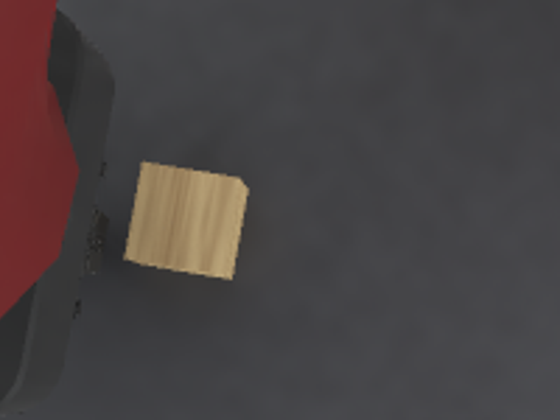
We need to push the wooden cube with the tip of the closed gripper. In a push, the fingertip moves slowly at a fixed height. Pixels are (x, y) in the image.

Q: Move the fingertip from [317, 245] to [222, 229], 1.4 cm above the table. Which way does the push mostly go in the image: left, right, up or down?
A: left

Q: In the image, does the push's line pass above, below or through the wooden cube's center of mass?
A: Through it

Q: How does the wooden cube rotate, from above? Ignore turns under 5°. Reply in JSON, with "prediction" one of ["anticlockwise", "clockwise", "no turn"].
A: {"prediction": "no turn"}
